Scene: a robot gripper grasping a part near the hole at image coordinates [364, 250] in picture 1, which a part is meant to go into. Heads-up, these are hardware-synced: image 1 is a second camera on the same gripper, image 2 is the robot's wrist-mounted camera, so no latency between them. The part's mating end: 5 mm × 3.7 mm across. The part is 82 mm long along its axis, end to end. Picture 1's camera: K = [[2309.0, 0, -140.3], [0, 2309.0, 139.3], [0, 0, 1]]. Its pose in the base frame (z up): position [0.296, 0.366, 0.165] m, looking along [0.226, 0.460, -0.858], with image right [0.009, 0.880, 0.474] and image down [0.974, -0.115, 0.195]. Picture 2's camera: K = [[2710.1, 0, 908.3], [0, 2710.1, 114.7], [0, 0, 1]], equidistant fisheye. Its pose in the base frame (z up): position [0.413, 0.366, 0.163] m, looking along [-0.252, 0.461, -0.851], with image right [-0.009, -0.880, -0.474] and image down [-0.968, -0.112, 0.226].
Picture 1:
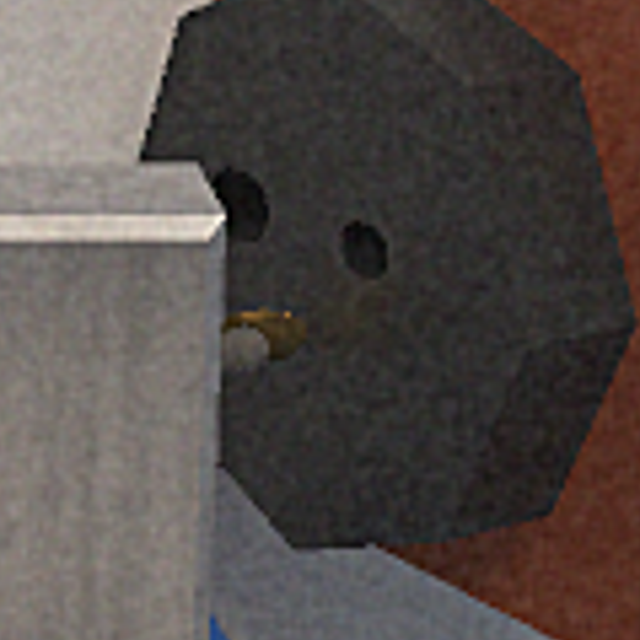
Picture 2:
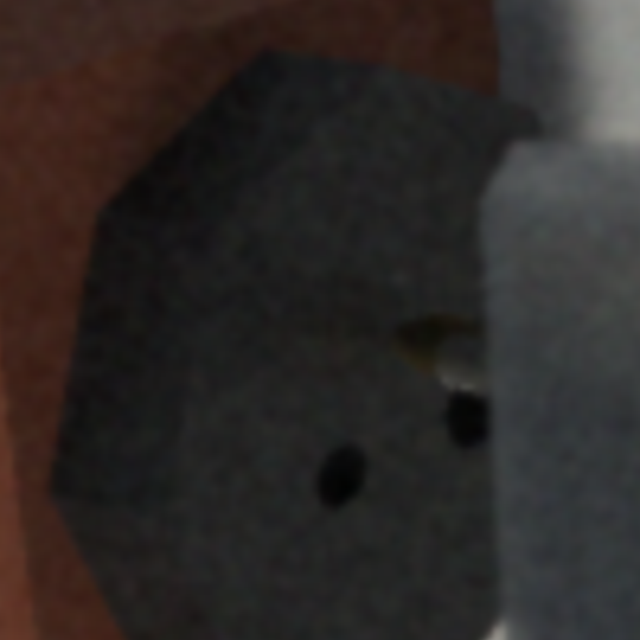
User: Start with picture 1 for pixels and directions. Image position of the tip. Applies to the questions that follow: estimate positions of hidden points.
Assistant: x=296, y=329
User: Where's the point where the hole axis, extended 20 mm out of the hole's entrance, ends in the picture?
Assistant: x=147, y=288
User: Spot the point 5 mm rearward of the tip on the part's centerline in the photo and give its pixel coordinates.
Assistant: x=246, y=339
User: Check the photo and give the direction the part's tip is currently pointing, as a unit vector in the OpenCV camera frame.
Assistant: [0.87, -0.12, 0.47]
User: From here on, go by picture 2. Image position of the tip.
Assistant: x=403, y=336
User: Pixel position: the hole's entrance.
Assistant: x=341, y=476
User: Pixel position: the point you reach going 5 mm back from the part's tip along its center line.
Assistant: x=460, y=348
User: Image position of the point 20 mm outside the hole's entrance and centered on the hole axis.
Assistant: x=583, y=534
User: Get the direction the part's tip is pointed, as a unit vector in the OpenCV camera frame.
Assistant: [-0.87, -0.11, 0.47]
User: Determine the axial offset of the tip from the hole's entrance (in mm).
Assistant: 0.7 mm
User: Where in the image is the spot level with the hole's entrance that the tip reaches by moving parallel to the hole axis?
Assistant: x=395, y=334
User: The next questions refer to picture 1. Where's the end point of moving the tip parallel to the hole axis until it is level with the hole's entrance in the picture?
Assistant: x=304, y=328
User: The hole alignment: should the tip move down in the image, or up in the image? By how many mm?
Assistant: Up, 5.1 mm
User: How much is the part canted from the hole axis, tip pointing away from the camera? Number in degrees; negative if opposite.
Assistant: 1
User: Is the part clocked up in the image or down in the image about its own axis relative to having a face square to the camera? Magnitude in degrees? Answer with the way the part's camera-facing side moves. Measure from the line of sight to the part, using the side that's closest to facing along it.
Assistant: Can't tell exactly from this view: probably between 5° down and 35° down. A closer look or another angle would help.
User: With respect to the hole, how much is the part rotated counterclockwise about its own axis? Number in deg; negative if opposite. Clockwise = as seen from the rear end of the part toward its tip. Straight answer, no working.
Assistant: 2
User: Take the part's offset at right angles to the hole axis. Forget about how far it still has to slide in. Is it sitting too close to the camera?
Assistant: No
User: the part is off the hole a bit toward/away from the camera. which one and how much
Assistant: away, 9.2 mm
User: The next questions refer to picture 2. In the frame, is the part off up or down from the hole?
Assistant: up
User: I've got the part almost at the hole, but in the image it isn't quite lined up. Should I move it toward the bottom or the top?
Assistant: bottom
